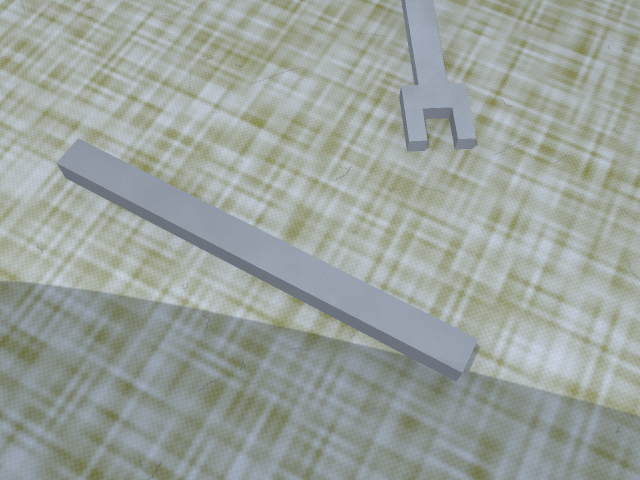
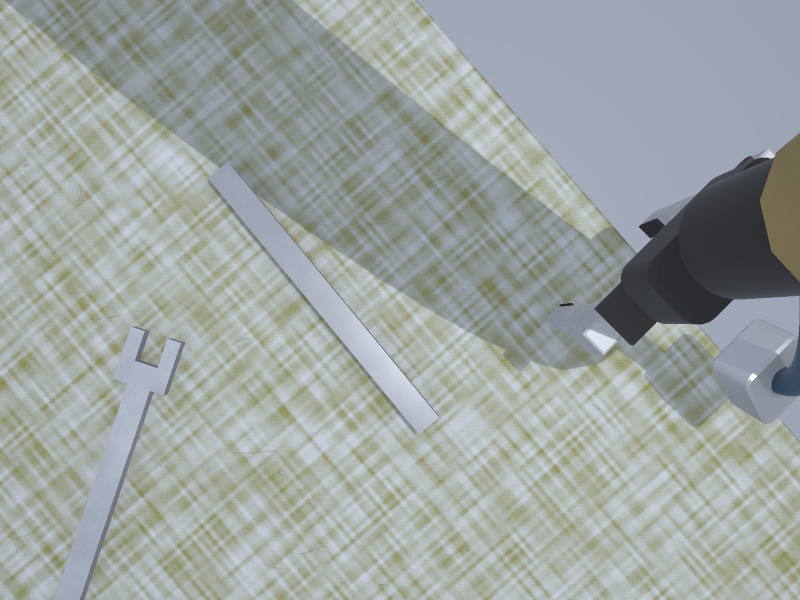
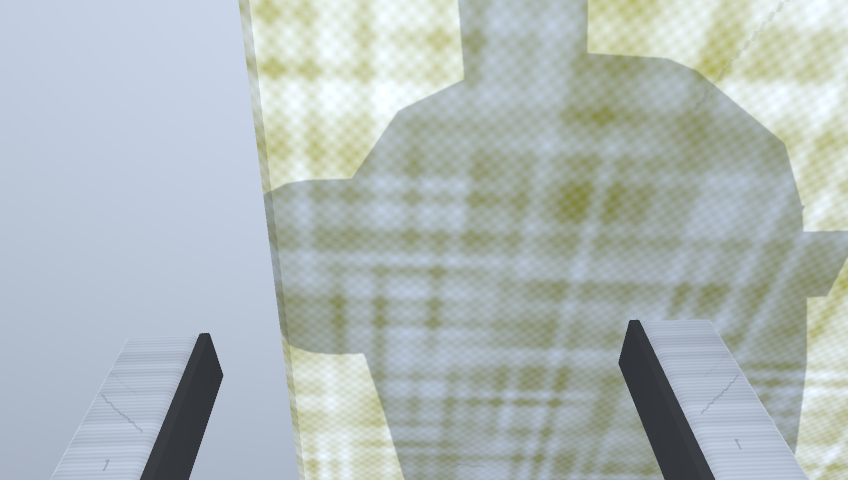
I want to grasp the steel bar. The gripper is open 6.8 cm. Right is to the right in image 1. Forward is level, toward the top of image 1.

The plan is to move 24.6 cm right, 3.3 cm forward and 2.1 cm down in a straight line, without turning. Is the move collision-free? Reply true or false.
false
